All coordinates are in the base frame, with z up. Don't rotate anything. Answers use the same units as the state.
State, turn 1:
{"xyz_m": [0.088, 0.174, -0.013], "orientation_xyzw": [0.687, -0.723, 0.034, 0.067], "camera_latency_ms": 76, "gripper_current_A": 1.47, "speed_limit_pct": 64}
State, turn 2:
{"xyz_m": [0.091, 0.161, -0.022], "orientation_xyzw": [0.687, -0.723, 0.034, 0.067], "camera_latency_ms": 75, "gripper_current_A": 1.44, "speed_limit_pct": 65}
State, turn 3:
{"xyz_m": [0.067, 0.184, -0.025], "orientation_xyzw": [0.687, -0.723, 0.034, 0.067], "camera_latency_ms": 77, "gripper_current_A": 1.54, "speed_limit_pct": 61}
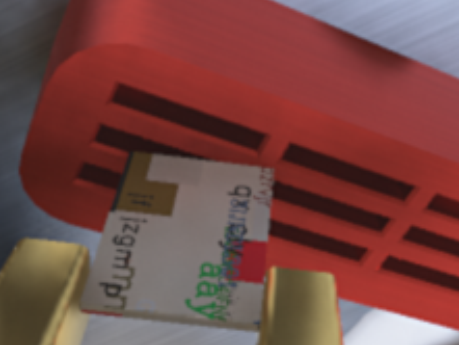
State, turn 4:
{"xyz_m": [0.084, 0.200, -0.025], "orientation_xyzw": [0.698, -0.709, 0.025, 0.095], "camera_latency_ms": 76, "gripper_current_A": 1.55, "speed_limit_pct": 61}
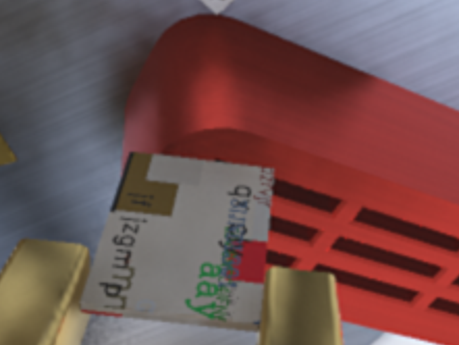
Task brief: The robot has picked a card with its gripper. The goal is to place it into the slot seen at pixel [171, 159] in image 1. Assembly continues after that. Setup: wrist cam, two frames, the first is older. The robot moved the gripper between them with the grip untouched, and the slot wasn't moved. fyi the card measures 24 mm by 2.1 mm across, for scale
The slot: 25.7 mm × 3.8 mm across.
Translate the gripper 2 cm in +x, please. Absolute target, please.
[0.104, 0.200, -0.025]
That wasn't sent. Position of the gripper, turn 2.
[0.091, 0.161, -0.022]
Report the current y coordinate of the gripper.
0.200 m
